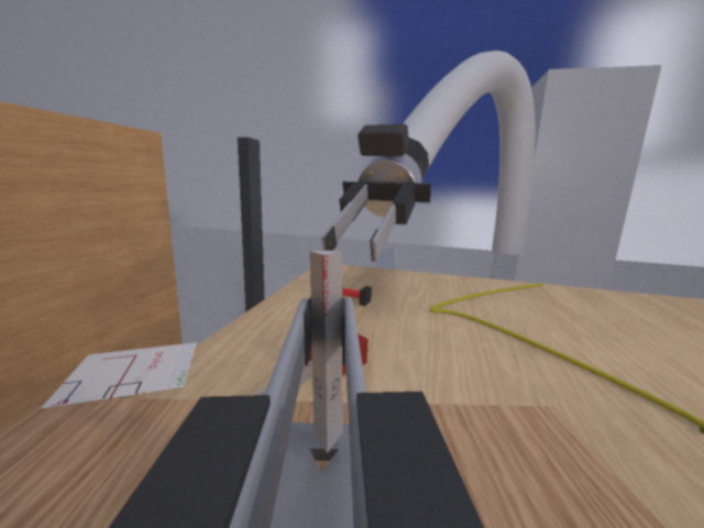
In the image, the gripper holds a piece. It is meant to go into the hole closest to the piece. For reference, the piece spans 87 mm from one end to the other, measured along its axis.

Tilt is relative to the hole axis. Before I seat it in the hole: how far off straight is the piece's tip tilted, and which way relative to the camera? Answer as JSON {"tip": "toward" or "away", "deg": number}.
{"tip": "toward", "deg": 3.7}
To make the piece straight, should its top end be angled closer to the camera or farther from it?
It should be angled closer to the camera.
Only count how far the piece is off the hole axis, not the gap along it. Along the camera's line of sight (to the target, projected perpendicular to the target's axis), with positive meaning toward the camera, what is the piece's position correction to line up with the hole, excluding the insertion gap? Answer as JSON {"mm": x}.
{"mm": 3.3}
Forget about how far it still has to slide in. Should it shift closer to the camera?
Yes
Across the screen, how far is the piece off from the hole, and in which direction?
2.0 mm to the right
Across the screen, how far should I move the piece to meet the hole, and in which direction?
2.0 mm to the left
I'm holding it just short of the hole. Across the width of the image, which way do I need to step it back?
To the left.
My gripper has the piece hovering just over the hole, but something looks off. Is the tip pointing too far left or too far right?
Too far right.
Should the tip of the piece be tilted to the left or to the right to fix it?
The tip should be tilted to the left.
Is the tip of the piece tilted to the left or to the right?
The tip is tilted to the right.
